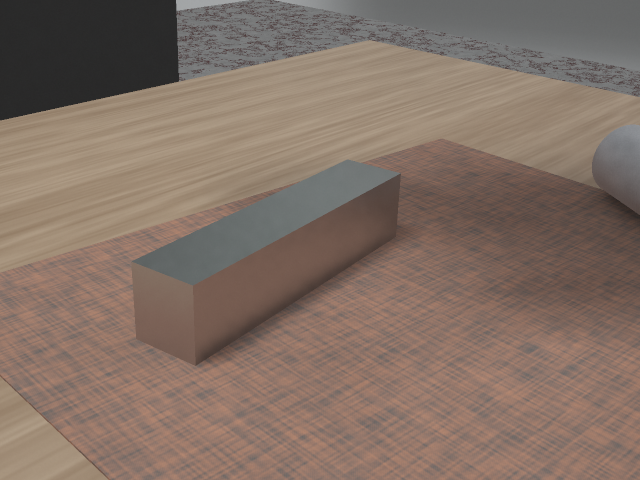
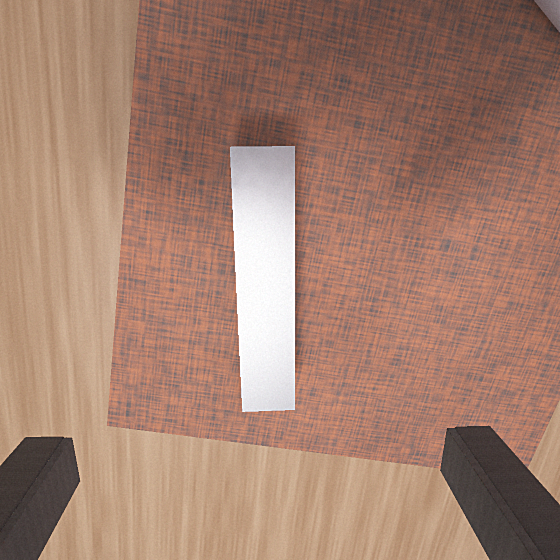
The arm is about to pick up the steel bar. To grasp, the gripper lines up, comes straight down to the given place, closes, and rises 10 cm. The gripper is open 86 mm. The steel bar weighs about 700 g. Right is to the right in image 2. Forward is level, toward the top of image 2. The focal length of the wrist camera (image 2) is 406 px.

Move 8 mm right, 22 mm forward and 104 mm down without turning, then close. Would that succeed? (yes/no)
yes

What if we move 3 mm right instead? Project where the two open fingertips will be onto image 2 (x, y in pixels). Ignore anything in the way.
(92, 458) and (456, 448)

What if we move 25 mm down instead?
(114, 396) and (407, 390)

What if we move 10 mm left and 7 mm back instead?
(36, 483) and (397, 472)
